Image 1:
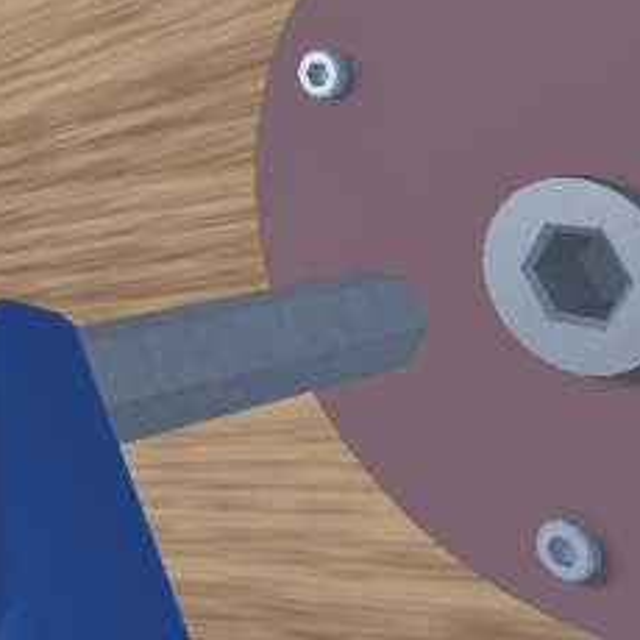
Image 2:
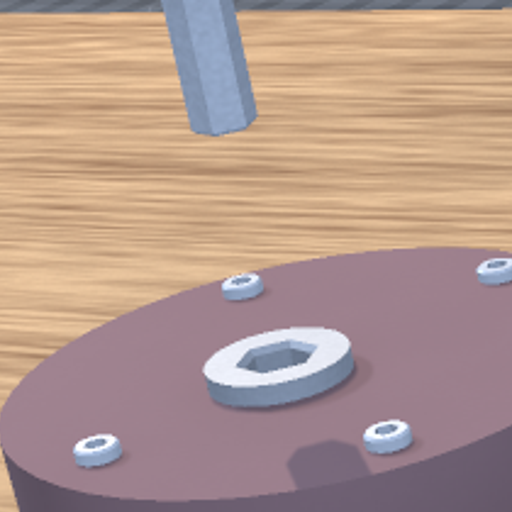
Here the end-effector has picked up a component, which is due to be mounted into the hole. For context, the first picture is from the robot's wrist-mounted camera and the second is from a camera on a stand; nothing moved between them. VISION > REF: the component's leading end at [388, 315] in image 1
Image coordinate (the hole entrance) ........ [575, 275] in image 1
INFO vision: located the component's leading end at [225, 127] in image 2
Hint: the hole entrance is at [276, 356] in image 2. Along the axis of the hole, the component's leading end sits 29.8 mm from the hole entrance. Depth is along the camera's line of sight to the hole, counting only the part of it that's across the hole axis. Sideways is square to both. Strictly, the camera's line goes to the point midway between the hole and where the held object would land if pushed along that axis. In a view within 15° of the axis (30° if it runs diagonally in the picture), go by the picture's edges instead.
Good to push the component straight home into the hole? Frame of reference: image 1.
Yes. It's lined up and straight, so guide it straight in.
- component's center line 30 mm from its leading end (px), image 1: [134, 375]
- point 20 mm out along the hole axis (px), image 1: [458, 303]
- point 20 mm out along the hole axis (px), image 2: [243, 205]
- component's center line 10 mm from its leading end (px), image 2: [207, 46]
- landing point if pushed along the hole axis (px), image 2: [276, 355]
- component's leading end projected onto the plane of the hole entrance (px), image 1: [572, 272]
